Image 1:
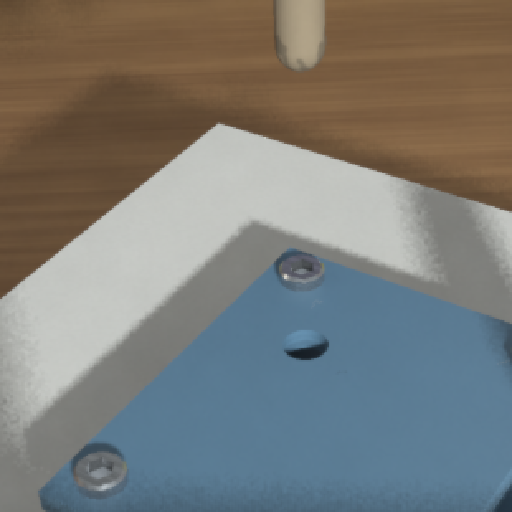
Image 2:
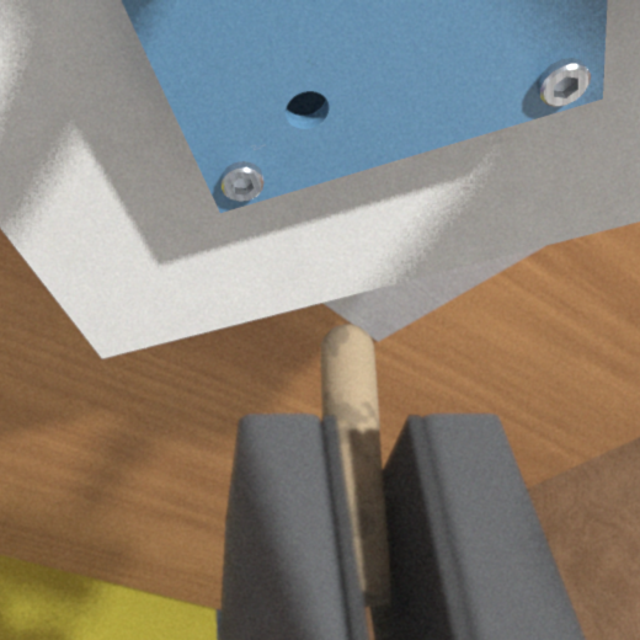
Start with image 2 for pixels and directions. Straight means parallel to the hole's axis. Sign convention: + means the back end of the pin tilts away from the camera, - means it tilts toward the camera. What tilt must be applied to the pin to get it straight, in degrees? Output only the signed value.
-5.0
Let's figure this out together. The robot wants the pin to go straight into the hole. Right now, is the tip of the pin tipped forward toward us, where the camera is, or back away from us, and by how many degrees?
Forward toward us, 5.0 degrees.
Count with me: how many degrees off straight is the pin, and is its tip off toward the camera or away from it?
5.0 degrees, toward the camera.
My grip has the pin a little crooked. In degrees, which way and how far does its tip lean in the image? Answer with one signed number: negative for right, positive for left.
-6.2°
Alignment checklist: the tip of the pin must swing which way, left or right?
left
